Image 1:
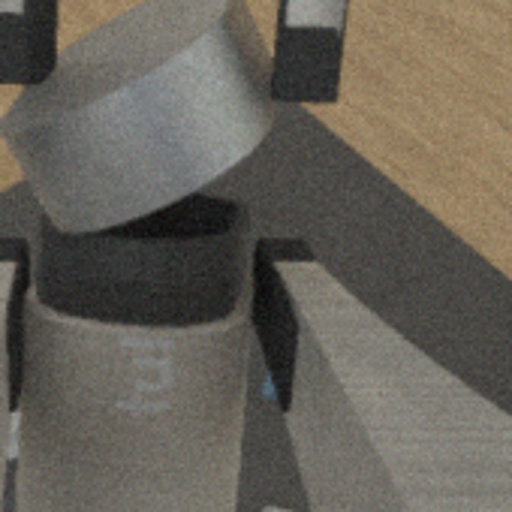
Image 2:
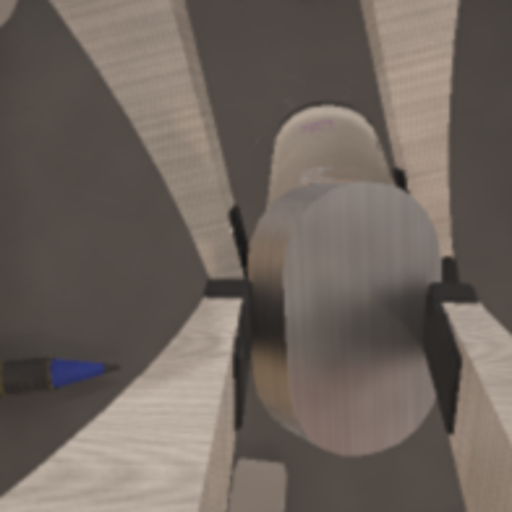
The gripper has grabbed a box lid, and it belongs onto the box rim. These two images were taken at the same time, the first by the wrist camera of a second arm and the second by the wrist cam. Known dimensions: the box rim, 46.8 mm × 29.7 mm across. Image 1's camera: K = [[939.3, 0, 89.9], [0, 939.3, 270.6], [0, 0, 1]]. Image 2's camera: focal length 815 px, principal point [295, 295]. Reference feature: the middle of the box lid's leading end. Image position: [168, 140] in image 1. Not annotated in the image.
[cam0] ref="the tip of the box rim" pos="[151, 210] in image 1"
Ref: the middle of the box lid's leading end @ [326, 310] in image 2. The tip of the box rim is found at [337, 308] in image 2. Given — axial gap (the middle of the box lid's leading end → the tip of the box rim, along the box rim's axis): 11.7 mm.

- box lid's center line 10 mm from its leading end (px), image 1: [137, 80]
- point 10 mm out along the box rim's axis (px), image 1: [155, 146]
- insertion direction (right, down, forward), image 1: [-0.05, 0.97, 0.24]
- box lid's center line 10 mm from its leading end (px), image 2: [352, 317]
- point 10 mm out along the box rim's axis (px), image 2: [338, 329]
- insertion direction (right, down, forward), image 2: [0.01, -0.42, 0.91]
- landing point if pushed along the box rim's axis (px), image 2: [324, 286]
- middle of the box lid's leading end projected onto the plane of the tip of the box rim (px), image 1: [163, 218]
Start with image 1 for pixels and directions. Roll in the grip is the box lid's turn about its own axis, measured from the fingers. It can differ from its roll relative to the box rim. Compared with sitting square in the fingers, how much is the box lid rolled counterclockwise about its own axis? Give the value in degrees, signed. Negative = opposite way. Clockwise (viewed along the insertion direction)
+4
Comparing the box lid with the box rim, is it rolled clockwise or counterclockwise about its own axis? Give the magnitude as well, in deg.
1 degree clockwise
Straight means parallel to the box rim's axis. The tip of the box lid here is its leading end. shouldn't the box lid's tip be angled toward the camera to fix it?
yes
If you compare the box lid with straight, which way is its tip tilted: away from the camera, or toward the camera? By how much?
Away from the camera, 13 degrees
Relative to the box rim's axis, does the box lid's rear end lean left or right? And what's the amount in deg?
30 degrees left
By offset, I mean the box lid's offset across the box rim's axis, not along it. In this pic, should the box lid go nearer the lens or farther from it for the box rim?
Farther
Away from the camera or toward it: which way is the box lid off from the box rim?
toward
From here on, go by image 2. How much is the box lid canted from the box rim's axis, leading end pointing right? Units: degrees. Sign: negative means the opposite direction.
-29
